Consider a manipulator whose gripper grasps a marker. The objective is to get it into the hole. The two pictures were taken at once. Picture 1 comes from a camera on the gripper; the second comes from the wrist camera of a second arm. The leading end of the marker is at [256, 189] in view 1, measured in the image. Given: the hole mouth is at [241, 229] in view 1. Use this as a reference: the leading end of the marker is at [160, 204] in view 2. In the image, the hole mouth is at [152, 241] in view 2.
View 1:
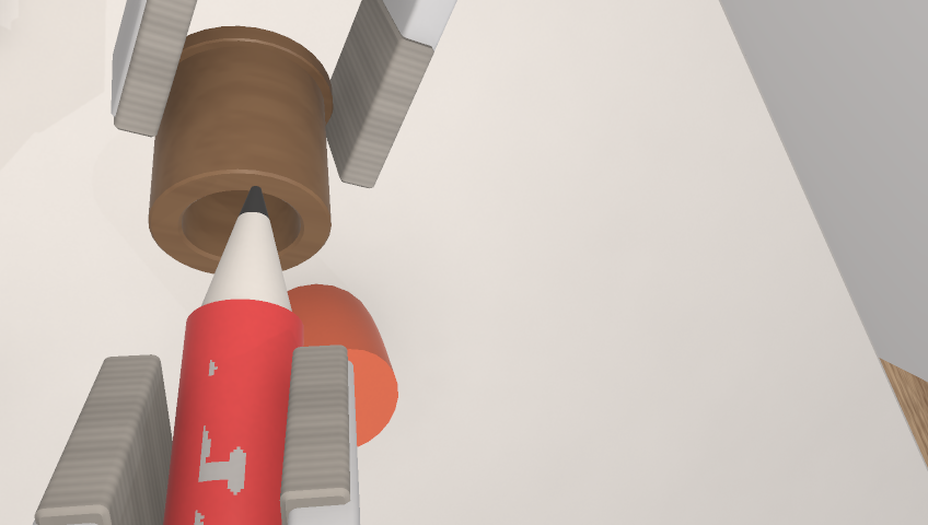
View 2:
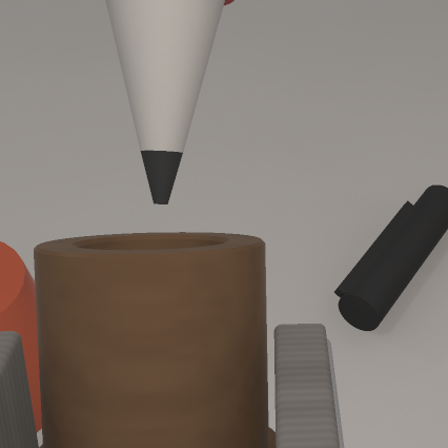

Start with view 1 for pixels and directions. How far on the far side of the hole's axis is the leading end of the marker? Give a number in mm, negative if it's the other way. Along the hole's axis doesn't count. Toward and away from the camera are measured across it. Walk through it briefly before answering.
View 1: leading end at [256, 189], hole at [241, 229]
View 2: leading end at [160, 204], hole at [152, 241]
Let g be the gap along the axis, d the offset away from view 1's camera, and s the offset to the right in view 1
s ≈ 2.0 mm
In view 1 it looks -5.5 mm out along the axis: 0.8 g + 0.6 d - 0.01 s = -5.5
In view 2 it looks 3.8 mm out along the axis: 1.0 g + 0.09 d - 0.02 s = 3.8
Solving: g = 5.3 mm, d = -16.2 mm
=> -16.2
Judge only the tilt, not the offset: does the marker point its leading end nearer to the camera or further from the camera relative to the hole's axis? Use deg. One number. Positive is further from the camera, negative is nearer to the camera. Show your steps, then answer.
If it were straight, the marker would be seen about 51° from end-on
It's seen about 53° from end-on
Its rear end leans 53 - 51 = 2° further from the camera, so its leading end points nearer to the camera
=> -2
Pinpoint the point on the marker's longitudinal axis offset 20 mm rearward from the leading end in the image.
[246, 317]
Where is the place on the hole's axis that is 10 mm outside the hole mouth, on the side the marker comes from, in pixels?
[241, 283]
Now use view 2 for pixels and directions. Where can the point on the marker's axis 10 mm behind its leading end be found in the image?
[162, 106]
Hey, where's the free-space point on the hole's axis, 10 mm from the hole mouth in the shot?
[149, 159]
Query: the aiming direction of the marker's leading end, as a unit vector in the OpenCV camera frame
[-0.03, 1.00, 0.05]
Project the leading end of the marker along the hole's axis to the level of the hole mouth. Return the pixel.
[162, 256]
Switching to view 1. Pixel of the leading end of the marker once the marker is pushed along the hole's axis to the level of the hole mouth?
[255, 158]
